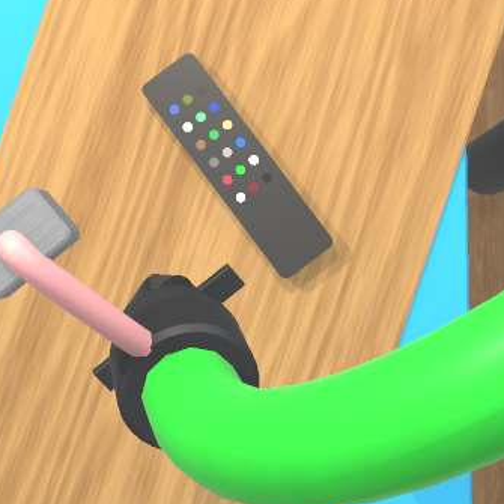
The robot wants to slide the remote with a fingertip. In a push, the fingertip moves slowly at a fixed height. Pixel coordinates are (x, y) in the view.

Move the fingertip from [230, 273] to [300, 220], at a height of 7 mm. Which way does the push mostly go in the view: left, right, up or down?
right

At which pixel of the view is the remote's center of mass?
[238, 166]

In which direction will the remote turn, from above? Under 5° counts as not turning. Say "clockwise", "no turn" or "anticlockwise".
anticlockwise
